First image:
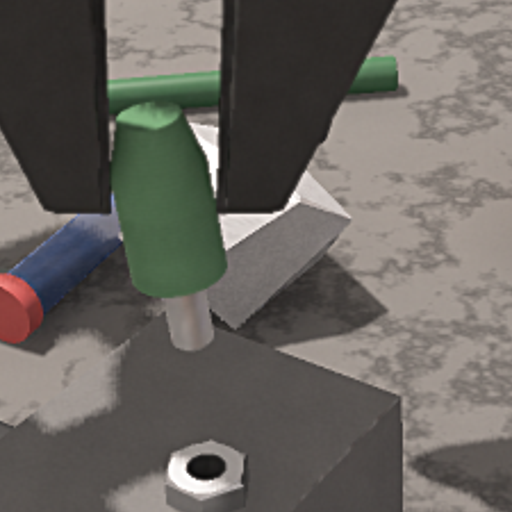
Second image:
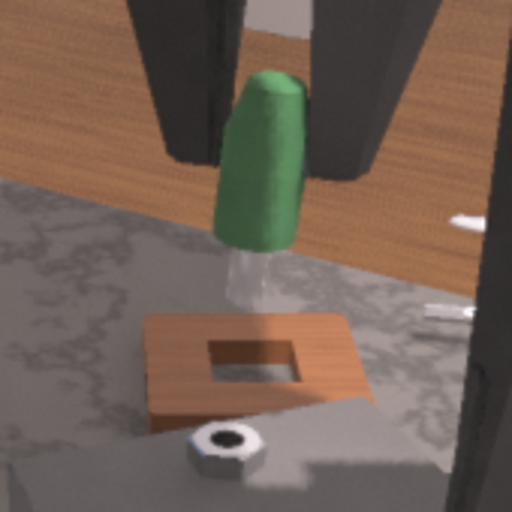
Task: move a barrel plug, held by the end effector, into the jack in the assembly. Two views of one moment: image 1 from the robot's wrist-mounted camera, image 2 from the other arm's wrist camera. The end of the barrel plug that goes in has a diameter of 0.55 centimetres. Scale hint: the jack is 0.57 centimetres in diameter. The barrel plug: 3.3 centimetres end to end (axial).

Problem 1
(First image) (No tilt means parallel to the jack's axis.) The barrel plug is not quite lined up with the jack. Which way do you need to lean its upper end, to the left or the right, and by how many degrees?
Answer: To the right, 5°
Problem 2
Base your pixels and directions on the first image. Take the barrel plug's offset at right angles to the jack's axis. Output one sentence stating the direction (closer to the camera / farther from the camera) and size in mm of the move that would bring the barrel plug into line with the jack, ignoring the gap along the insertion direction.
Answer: Move it 2.1 mm farther from the camera.
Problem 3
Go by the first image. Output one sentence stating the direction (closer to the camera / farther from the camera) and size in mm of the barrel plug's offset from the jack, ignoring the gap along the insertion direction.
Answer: The barrel plug is 2.1 mm closer to the camera.
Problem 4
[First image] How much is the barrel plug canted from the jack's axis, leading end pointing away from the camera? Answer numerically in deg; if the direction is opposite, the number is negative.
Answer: -1
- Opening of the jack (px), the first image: [206, 467]
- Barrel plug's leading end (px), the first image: [194, 342]
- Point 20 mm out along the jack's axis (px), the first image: [195, 349]
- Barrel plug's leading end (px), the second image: [242, 302]
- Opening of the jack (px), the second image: [227, 439]
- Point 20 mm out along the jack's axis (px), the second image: [235, 323]
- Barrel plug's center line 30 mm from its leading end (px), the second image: [273, 101]
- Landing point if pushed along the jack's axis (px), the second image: [233, 433]
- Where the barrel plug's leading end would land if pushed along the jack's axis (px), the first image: [206, 477]
